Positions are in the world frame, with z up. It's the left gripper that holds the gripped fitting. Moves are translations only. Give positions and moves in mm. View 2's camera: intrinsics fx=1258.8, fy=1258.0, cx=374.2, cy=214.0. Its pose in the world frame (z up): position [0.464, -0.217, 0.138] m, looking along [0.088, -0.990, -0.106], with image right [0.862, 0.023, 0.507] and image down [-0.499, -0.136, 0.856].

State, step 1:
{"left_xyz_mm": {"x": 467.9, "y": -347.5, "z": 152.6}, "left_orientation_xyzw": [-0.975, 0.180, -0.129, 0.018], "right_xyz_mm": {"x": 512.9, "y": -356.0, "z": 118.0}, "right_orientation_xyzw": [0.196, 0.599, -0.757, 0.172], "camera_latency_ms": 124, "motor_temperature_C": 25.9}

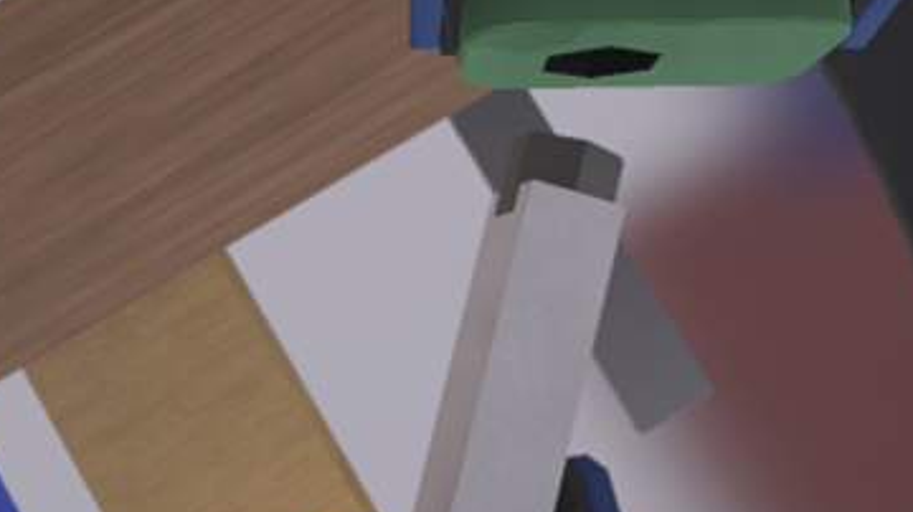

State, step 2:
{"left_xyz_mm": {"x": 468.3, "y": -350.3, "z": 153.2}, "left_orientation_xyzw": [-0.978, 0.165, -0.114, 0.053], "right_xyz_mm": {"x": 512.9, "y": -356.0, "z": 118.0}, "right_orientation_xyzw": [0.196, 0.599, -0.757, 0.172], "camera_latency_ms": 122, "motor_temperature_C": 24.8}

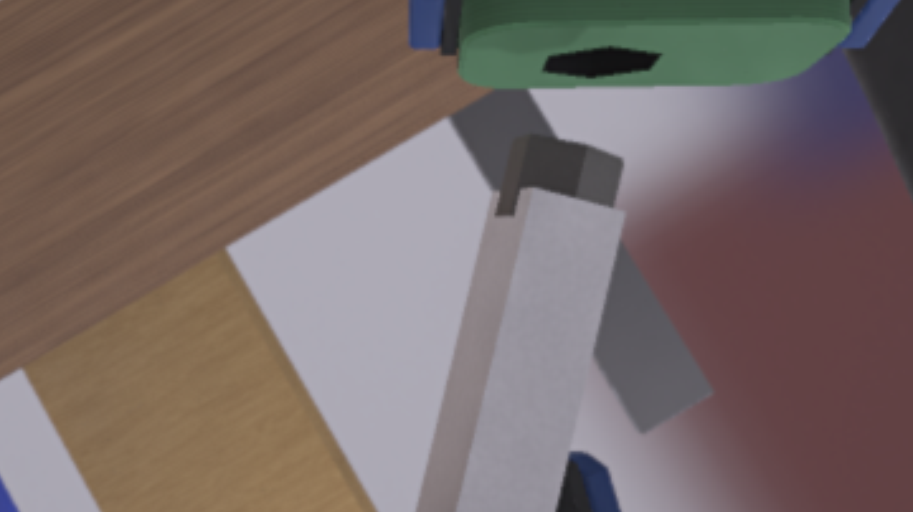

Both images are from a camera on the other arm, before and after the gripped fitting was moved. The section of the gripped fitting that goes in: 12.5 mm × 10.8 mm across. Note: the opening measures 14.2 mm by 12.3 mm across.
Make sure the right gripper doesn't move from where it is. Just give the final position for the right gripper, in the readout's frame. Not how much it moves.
{"x": 512.9, "y": -356.0, "z": 118.0}

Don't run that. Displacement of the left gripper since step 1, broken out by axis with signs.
{"x": 0.4, "y": -2.8, "z": 0.6}
